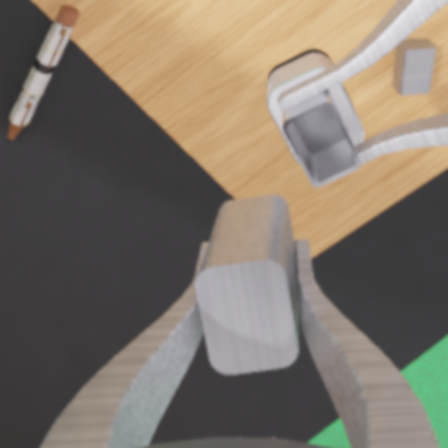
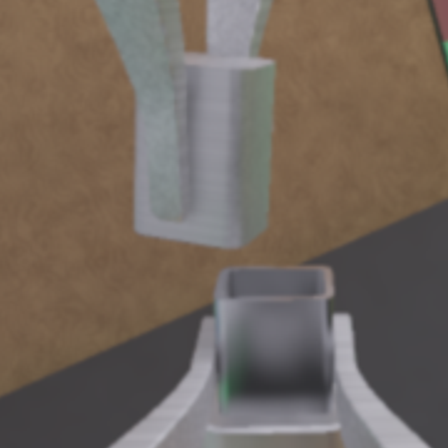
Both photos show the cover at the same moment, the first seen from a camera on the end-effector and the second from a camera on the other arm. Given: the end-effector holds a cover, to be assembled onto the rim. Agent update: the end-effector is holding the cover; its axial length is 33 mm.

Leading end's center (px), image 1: x=259, y=240
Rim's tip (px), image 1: x=322, y=145
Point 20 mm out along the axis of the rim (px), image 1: x=329, y=178
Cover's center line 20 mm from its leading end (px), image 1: x=252, y=282
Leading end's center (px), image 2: x=202, y=228
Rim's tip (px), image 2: x=274, y=282
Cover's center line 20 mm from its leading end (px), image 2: x=204, y=129
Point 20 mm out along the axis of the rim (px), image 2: x=272, y=167
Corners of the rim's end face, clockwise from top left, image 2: x=221, y=267, x=331, y=266, x=333, y=298, x=212, y=300
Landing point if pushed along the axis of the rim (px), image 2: x=202, y=233
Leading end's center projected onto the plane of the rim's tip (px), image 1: x=259, y=238

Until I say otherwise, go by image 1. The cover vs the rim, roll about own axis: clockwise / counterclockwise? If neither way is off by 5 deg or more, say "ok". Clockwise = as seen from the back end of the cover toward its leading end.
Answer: Clockwise

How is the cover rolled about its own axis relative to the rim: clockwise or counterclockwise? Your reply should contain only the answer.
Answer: Clockwise

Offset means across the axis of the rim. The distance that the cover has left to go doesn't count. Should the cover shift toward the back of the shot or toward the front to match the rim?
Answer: Toward the front

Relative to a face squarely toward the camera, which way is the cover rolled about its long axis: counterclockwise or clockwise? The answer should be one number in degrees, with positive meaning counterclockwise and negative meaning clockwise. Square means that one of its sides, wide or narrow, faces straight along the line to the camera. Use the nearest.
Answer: 17

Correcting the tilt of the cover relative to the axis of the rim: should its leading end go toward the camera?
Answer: Yes

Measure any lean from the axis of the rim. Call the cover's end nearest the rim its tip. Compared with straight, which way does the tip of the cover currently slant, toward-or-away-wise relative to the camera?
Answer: Away from the camera

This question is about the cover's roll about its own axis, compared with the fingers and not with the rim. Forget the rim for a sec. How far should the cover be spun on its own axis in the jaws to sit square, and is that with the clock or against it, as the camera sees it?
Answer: 8 degrees with the clock

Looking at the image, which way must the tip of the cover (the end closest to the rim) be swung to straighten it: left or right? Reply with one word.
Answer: left

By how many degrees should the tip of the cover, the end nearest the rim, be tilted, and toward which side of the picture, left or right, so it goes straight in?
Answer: 2° to the left
